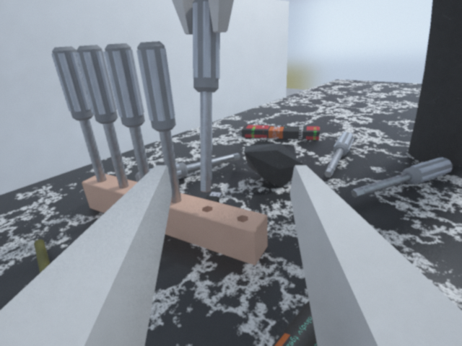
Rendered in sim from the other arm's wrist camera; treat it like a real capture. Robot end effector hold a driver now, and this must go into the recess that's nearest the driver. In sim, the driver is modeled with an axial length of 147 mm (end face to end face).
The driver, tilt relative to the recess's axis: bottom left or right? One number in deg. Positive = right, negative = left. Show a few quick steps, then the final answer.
Bottom at [206, 190]
50 mm back along its center line: [206, 131]
If it were straight, that would be at [200, 134]
The difference has a component of 6.5 px right
At about 1.26 px/mm, that's 6.5 / 1.26 = 5.2 mm
Its upper end leans asin(5.2 / 50) = 6° that way, so its bottom points left
Answer: -6
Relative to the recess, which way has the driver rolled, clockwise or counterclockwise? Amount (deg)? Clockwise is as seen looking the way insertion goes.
Unclear from this view: probably between 29° clockwise and 10° counterclockwise. I'd look again from closer, or from another side.
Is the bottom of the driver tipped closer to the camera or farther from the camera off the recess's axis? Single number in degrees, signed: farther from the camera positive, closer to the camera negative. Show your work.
If it were straight, the driver would be seen about 61° from end-on
It's seen about 74° from end-on
Its upper end leans 74 - 61 = 13° farther from the camera, so its bottom points closer to the camera
Answer: -13
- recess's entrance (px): [207, 208]
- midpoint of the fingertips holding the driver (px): [206, 33]
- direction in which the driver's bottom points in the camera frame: [-0.02, 0.98, 0.22]
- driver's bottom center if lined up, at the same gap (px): [205, 190]
